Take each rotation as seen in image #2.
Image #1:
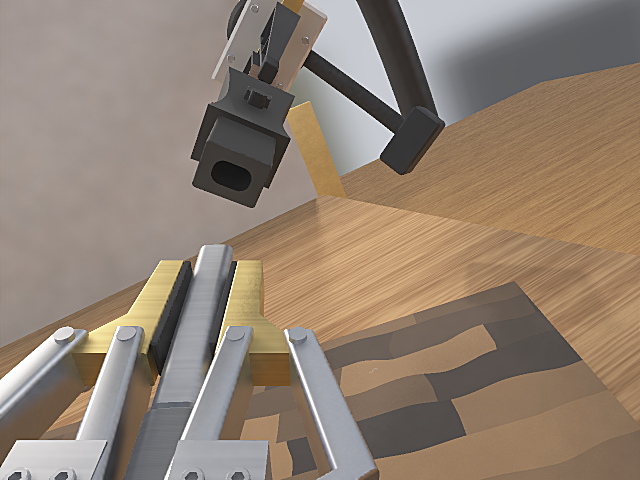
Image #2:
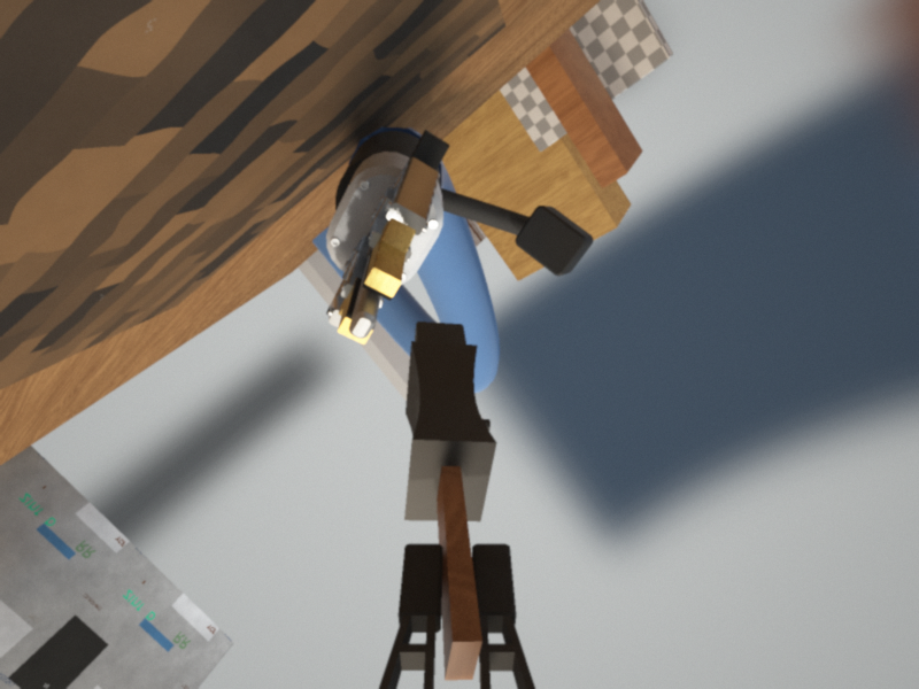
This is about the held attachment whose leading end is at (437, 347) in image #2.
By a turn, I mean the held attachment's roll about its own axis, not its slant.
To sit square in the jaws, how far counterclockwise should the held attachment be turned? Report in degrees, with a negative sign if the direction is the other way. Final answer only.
6
